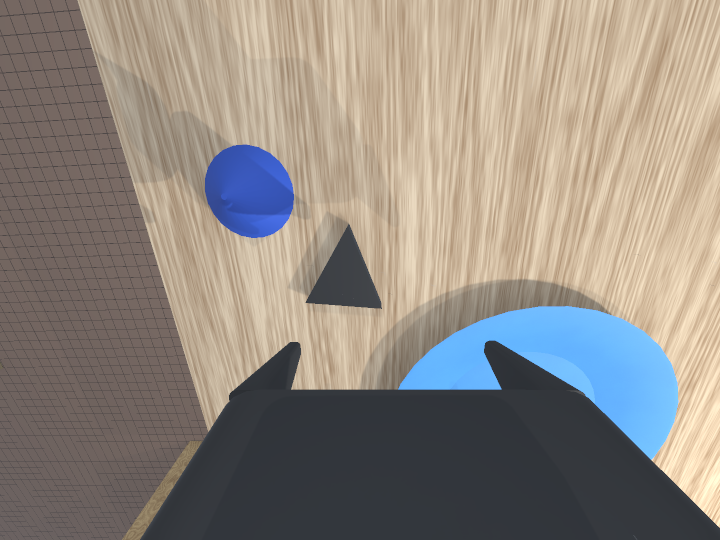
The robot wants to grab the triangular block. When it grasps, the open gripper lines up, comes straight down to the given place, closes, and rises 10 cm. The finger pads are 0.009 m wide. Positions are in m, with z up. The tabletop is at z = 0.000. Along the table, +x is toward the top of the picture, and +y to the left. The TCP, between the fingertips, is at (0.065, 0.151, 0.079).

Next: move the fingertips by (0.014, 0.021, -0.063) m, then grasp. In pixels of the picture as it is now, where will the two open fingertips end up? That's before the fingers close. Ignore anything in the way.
(292, 279) and (422, 277)

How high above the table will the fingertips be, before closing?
0.016 m

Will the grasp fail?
Yes.

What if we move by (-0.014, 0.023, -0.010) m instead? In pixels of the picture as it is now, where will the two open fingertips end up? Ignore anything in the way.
(266, 357) and (431, 356)

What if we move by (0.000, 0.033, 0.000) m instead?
(238, 347) and (419, 346)

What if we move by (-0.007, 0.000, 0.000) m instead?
(302, 359) and (483, 358)

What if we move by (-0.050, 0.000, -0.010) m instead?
(310, 406) and (464, 407)

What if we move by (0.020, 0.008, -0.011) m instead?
(287, 303) and (465, 301)

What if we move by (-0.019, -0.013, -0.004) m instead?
(327, 374) and (499, 373)

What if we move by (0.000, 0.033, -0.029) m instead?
(260, 319) and (410, 317)
